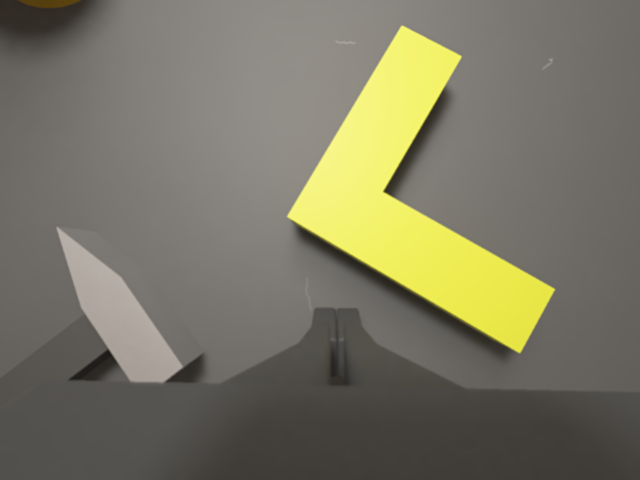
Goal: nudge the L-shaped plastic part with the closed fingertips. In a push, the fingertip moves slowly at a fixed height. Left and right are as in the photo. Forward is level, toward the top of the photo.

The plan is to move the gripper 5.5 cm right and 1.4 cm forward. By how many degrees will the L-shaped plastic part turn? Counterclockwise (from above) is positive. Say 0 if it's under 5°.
16
